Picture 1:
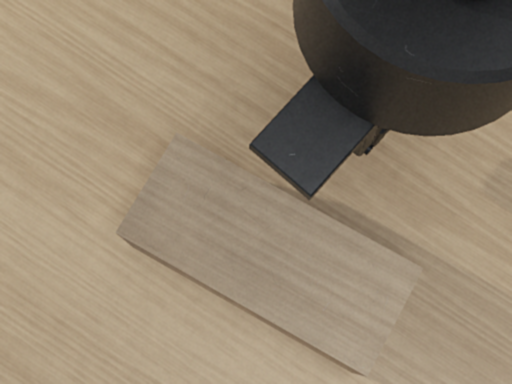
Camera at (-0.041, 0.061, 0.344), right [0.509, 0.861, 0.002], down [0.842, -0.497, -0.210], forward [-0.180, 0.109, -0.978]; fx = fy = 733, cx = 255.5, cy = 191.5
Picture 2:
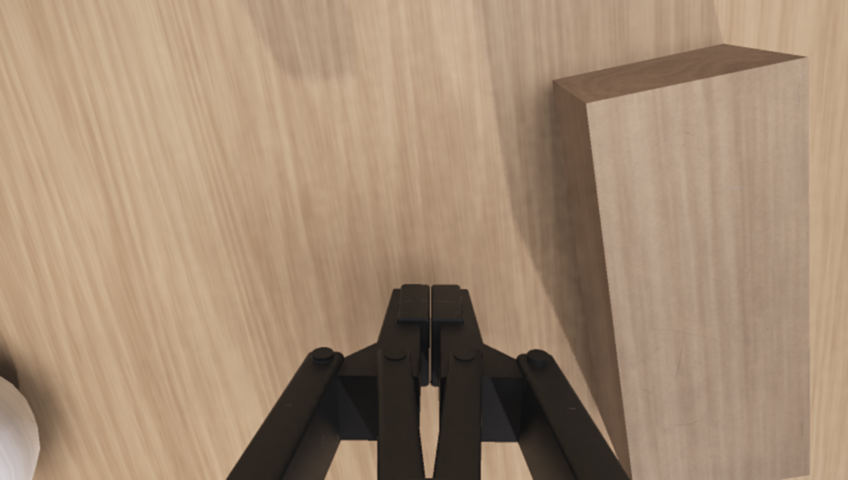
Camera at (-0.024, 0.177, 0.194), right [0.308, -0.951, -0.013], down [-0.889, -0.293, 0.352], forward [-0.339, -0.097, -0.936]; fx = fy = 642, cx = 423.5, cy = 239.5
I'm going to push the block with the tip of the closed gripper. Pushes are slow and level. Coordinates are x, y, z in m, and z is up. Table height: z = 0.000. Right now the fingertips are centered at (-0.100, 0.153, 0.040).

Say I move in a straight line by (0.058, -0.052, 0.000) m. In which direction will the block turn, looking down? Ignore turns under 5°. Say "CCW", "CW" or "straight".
CW
